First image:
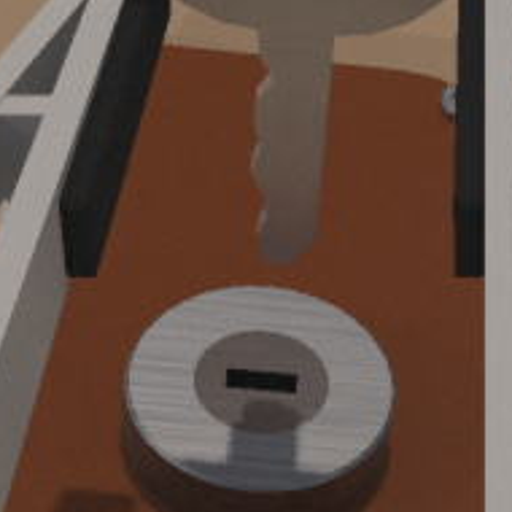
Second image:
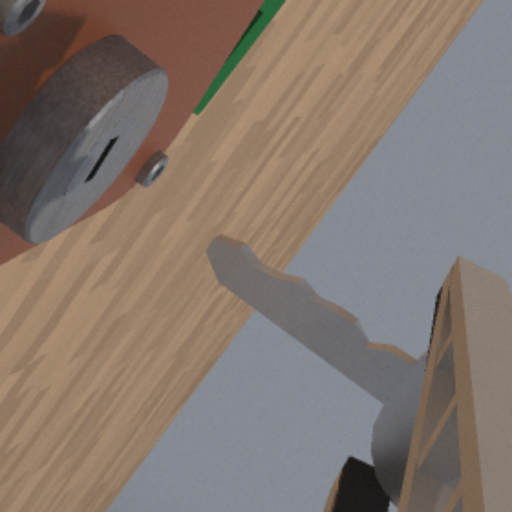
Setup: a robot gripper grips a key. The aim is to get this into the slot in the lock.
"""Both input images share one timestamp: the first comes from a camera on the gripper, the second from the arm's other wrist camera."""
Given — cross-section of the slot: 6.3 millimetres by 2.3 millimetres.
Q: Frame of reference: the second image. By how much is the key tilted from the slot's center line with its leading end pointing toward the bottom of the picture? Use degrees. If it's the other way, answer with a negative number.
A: 1
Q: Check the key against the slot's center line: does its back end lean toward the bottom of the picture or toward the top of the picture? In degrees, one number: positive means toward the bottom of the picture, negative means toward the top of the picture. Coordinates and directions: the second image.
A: -1
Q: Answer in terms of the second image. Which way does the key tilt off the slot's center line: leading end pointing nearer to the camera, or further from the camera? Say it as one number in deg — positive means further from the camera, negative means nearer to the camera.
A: 1
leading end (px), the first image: (277, 255)
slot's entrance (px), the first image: (261, 381)
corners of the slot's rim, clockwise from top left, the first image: (227, 368), (297, 374), (296, 394), (225, 387)
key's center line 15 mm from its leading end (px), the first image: (287, 125)
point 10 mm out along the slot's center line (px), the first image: (271, 302)
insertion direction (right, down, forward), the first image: [-0.15, 0.77, 0.62]
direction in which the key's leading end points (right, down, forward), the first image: [-0.12, 0.77, 0.63]
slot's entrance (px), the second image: (100, 159)
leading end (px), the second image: (213, 242)
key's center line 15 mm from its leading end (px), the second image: (322, 323)
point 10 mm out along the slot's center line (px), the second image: (174, 216)
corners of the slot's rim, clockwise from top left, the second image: (110, 139), (119, 135), (91, 179), (82, 183)
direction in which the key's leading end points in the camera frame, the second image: [-0.80, -0.60, -0.07]
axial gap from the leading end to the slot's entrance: 15 mm
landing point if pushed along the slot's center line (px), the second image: (103, 158)
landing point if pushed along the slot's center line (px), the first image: (262, 374)
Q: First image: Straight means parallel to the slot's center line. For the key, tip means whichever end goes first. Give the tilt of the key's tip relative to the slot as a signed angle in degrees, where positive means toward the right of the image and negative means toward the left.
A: +2°
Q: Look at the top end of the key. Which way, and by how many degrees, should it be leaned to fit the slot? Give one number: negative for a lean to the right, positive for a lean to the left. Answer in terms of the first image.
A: -2°
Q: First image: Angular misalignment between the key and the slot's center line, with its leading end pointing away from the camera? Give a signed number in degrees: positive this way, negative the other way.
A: 1
